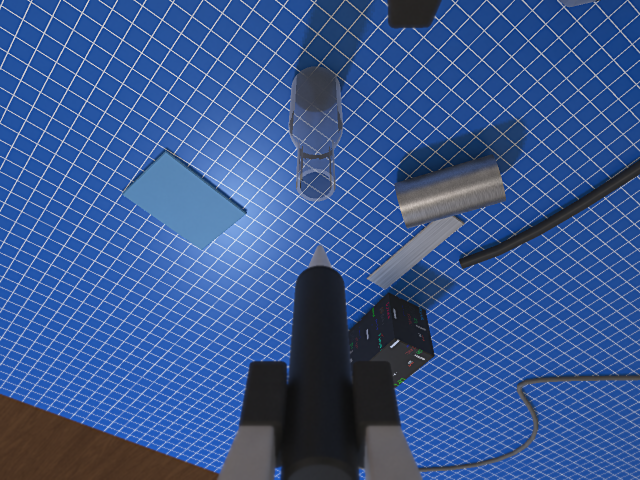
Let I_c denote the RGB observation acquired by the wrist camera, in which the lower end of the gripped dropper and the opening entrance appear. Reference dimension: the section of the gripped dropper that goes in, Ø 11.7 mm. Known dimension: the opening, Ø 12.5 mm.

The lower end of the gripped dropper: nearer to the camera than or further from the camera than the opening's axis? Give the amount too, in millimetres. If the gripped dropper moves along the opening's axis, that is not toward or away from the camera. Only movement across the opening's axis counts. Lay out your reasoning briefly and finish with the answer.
Tip at (320, 248), opening at (315, 185)
Gap along the axis ≈ 33.9 mm
Pushed straight in, it lands at (319, 192)
Its miss has a component of 6.6 px further from the camera
Scale that way ≈ 2.09 px/mm
Offset = 6.6 / 2.09 = 3.2 mm
=> Further, 3.2 mm

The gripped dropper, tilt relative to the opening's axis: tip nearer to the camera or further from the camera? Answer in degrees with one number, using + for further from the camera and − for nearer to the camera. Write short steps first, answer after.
If it were straight, the gripped dropper would be seen about 41° from end-on
It's seen about 27° from end-on
Its rear end leans 41 - 27 = 14° nearer to the camera, so its tip points further from the camera
=> 14
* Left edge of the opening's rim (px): (299, 185)
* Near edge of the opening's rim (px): (315, 172)
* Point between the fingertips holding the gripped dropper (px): (320, 382)
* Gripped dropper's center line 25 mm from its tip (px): (320, 284)
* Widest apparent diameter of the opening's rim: 32 px
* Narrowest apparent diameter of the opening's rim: 26 px
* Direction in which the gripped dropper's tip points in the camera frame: [0.00, -0.44, 0.90]
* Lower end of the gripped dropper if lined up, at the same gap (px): (315, 241)
